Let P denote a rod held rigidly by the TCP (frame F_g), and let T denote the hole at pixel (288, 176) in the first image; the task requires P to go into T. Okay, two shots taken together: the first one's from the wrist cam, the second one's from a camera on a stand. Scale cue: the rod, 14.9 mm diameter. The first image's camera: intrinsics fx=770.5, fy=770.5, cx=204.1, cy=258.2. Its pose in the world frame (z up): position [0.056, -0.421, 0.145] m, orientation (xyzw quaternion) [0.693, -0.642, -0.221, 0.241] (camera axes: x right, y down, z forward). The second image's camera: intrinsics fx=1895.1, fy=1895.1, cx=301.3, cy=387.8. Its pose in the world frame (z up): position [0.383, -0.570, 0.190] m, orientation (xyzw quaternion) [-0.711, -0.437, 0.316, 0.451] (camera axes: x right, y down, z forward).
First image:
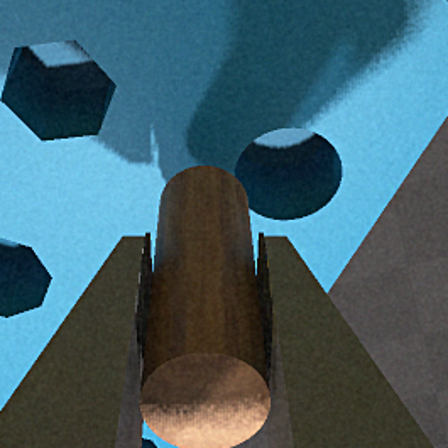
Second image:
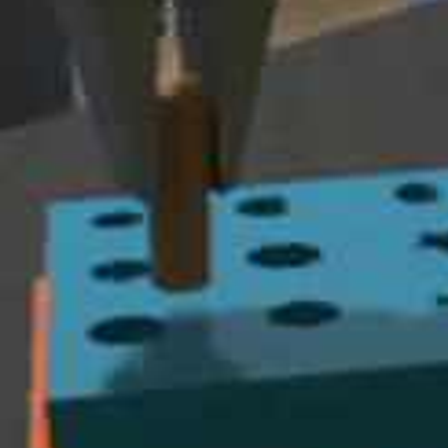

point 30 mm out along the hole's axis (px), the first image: [306, 285]
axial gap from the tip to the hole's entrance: 9.2 mm
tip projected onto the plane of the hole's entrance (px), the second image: [183, 316]
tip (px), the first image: [204, 206]
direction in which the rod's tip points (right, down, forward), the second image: [0.00, 0.87, 0.49]
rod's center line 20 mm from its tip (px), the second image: [178, 202]

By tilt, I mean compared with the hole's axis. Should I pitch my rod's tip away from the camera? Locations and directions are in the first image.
No.

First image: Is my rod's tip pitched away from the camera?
Yes.
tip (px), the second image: [180, 279]
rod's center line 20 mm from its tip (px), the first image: [204, 269]
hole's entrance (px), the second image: [127, 330]
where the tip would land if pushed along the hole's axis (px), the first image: [203, 176]

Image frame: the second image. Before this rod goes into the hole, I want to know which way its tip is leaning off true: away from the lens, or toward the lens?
Away from the lens

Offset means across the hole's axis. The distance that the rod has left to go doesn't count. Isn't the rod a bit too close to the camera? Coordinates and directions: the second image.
No

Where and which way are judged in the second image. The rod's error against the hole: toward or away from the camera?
Away

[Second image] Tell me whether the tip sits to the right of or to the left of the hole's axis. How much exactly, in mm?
13.7 mm right

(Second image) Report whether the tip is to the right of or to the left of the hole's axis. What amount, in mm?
13.7 mm right
